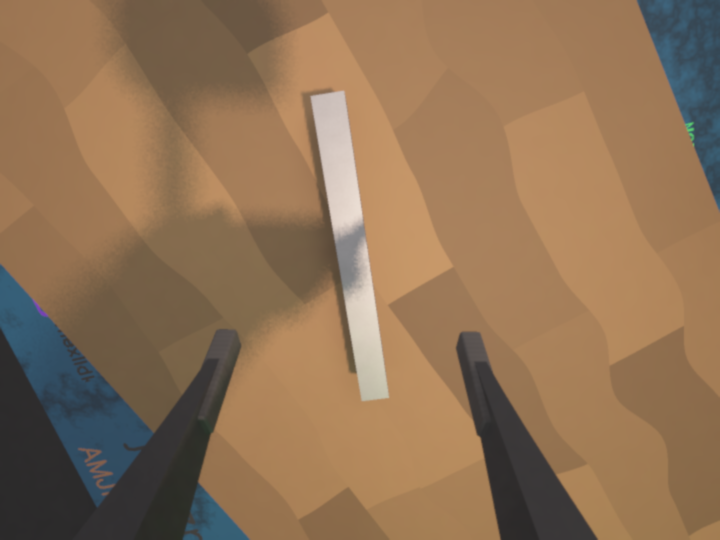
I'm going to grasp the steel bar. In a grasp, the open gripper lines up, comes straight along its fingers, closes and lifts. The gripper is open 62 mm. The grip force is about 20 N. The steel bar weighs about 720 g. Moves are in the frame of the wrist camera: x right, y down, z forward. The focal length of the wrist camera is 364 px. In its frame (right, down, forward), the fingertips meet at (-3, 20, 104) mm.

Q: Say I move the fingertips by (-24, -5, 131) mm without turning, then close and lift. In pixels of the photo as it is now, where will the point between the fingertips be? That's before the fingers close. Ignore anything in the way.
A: (317, 292)

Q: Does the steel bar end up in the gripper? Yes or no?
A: No
